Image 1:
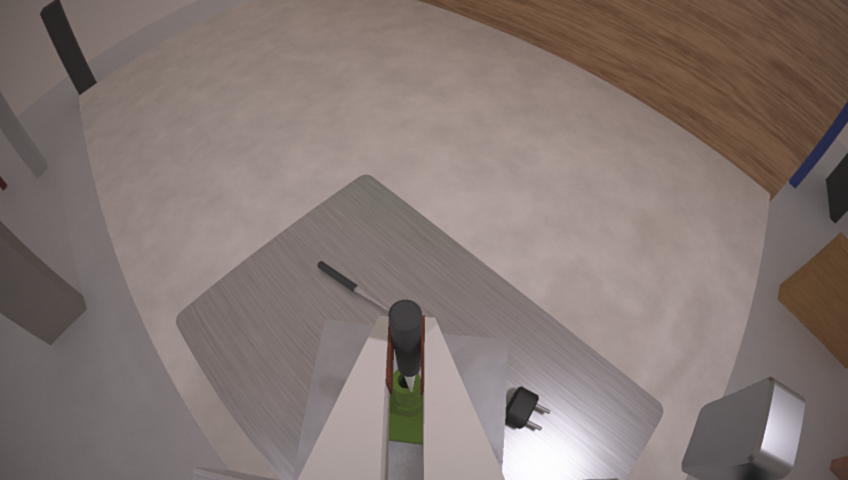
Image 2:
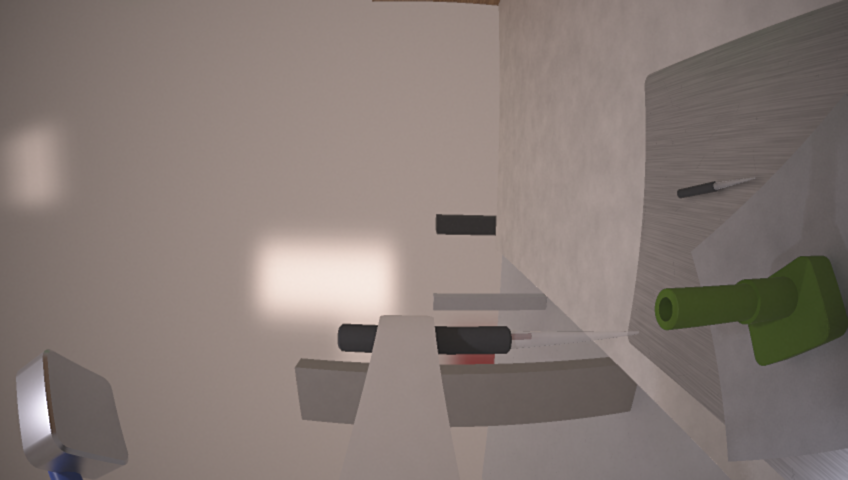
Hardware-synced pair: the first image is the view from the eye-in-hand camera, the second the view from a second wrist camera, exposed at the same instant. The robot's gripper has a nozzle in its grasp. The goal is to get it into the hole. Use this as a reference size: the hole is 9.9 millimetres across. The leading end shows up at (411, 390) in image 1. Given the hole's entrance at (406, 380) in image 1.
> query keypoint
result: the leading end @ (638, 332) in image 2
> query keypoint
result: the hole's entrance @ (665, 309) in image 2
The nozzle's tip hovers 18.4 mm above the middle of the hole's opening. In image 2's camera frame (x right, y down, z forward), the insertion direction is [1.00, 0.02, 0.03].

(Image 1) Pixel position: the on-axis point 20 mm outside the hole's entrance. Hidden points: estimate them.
(405, 372)
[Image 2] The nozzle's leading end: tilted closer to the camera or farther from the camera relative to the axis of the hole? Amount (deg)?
0°
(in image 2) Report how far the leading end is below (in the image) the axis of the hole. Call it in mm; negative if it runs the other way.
8
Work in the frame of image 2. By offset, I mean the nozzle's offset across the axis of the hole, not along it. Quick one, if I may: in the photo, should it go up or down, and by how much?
Up, 8 mm
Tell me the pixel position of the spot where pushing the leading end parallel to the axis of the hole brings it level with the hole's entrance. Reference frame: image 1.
(411, 397)
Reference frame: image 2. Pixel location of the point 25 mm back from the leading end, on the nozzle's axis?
(577, 337)
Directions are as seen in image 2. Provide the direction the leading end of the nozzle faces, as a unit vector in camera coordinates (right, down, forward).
[1.00, 0.02, 0.03]
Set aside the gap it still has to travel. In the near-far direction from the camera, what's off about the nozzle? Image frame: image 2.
It's too near the camera.
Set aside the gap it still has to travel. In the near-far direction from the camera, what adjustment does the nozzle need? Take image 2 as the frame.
Move it farther from the camera.
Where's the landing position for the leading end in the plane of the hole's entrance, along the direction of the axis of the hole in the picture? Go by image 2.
(676, 328)
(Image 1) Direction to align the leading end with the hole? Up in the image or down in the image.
up
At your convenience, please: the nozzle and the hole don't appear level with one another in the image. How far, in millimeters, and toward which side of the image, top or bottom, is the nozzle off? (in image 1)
Toward the bottom, 10 mm
